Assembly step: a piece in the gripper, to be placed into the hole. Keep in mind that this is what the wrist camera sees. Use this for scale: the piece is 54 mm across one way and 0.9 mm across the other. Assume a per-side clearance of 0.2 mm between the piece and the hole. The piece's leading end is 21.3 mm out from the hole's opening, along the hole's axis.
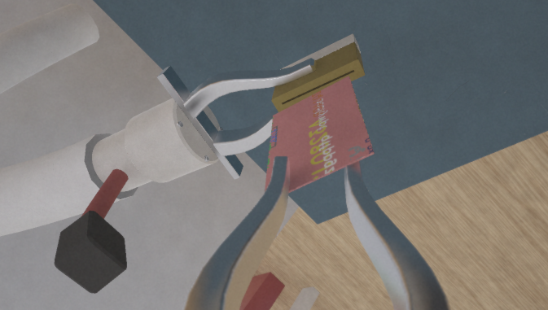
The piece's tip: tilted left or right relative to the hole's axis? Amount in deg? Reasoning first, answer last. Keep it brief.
Tip at (310, 96)
50 mm back along its center line: (313, 137)
If it were straight, that would be at (306, 139)
The difference has a component of 6.6 px right
At about 1.95 px/mm, that's 6.6 / 1.95 = 3.4 mm
Its tail end leans asin(3.4 / 50) = 4° that way, so its tip points left
Answer: Left, 4°
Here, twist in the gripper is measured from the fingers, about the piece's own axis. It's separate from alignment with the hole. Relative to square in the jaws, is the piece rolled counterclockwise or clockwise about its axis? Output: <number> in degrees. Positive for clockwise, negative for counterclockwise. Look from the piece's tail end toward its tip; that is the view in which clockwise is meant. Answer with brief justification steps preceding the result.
Across its tip, its midline runs from (275, 114) to (347, 77)
Square in the fingers, that would run from (269, 98) to (351, 95)
So it's rolled about 28° counterclockwise
Answer: -28
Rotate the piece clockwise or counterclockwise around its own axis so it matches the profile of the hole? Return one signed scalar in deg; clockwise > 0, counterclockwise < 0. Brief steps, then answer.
Across its tip, its midline runs from (275, 114) to (347, 77)
Matched to the hole, that would run from (274, 114) to (347, 78)
So it's rolled about 2° counterclockwise
Answer: 2
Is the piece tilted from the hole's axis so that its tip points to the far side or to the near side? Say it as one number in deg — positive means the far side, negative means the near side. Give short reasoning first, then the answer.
If it were straight, the piece would be seen about 26° from end-on
It's seen about 24° from end-on
Its tail end leans 26 - 24 = 2° to the near side, so its tip points to the far side
Answer: 2
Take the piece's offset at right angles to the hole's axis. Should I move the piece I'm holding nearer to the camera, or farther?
I should move it farther.
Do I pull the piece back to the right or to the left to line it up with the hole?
right
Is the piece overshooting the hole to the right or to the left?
left
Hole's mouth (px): (316, 87)
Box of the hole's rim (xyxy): [282, 70, 353, 104]
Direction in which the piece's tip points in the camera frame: [-0.02, -0.54, 0.84]
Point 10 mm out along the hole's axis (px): (316, 94)
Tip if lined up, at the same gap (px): (316, 102)
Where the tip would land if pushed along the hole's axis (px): (311, 82)
